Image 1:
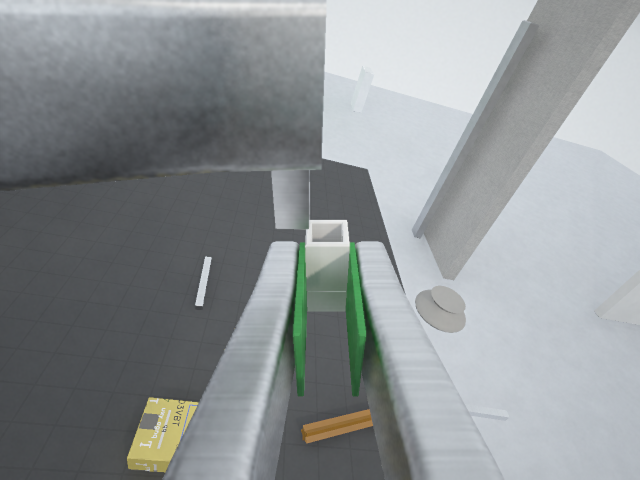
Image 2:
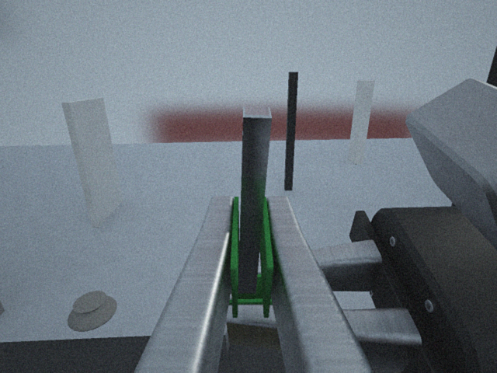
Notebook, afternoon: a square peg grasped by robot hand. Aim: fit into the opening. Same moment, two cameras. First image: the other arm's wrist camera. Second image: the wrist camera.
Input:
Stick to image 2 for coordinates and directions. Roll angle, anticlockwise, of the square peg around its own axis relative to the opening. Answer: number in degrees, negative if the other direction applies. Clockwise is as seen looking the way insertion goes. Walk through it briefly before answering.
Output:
Across its leading end, its midline runs from (239, 286) to (254, 286)
Matched to the opening, that would run from (239, 286) to (254, 286)
So it's rolled about 0°
So: 0

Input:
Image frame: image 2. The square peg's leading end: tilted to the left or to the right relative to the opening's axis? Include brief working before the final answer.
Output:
Leading end at (246, 286)
50 mm back along its center line: (252, 190)
If it were straight, that would be at (247, 192)
The difference has a component of 4.8 px to the right
At about 3.18 px/mm, that's 4.8 / 3.18 = 1.5 mm
Its rear end leans asin(1.5 / 50) = 2° that way, so its leading end points to the left
So: left

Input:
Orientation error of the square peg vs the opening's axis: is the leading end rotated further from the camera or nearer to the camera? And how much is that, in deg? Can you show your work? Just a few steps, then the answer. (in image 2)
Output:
If it were straight, the square peg would be seen about 34° from end-on
It's seen about 35° from end-on
Its rear end leans 35 - 34 = 1° further from the camera, so its leading end points nearer to the camera
So: 1 deg nearer

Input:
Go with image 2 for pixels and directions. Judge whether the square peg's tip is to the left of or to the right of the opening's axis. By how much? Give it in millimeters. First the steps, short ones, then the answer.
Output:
Leading end at (246, 286), opening at (223, 285)
Gap along the axis ≈ 11.5 mm
Pushed straight in, it lands at (246, 301)
Its miss has a component of 22.9 px to the right
Scale that way ≈ 2.2 px/mm
Offset = 22.9 / 2.2 = 10.4 mm
So: 10.4 mm right

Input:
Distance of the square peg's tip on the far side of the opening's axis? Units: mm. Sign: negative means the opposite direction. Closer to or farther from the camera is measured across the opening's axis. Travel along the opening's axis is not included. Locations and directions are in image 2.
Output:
-8.6

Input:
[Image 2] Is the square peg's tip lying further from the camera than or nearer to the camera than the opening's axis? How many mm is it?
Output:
8.6 mm nearer
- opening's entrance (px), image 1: (327, 231)
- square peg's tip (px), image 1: (293, 220)
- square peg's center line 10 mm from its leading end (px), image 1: (292, 182)
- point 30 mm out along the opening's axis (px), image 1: (328, 122)
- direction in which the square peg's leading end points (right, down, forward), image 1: [-0.02, 0.76, 0.65]
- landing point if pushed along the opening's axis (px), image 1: (295, 258)

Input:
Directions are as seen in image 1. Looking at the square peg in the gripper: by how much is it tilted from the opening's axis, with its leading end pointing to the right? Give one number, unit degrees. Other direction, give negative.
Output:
-1

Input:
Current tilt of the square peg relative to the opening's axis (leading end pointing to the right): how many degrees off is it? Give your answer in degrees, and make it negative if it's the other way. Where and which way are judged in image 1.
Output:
-1
